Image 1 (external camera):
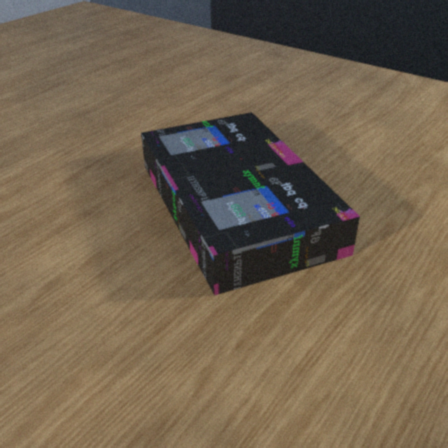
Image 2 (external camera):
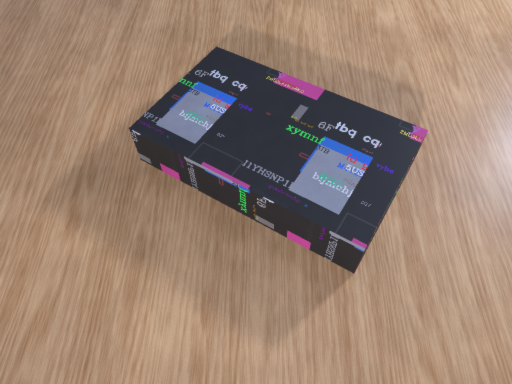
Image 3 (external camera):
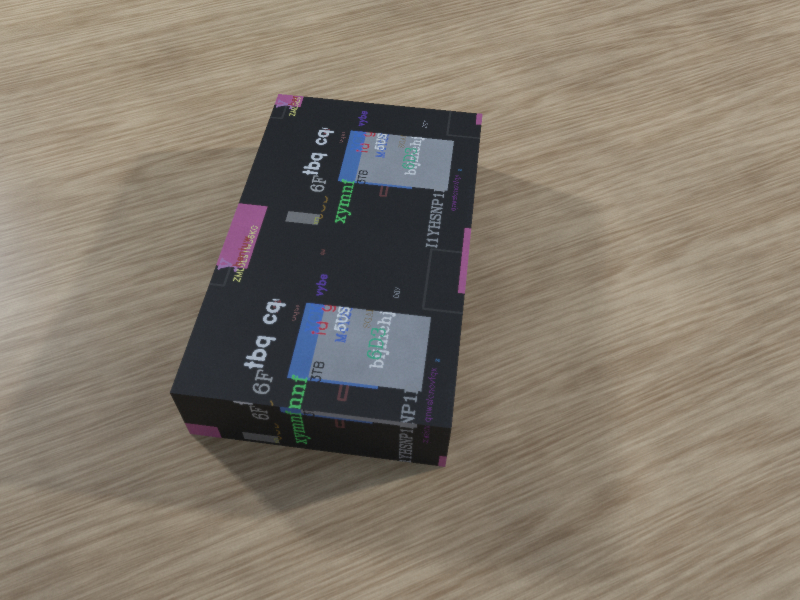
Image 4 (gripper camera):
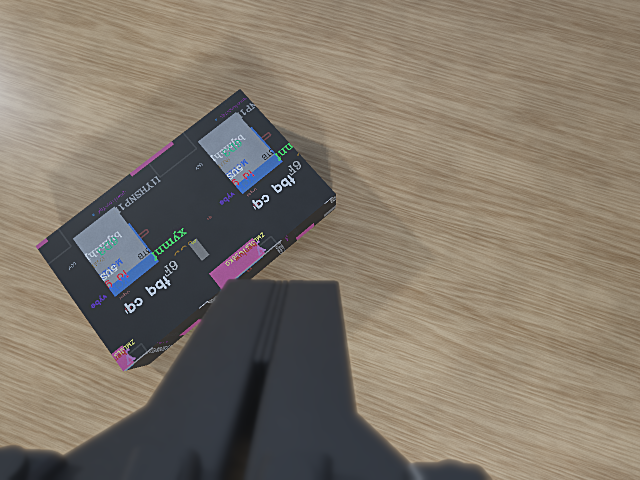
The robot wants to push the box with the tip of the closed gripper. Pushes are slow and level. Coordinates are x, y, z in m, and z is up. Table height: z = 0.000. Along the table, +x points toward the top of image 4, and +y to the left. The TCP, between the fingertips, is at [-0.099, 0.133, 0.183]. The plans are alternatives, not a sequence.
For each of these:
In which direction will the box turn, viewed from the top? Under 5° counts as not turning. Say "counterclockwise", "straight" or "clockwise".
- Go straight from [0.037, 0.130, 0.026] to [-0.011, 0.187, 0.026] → straight
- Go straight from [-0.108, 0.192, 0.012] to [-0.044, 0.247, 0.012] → clockwise
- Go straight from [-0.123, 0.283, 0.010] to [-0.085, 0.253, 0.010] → straight
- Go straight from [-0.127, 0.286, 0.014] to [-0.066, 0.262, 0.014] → clockwise
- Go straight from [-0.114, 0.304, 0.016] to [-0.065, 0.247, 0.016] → straight
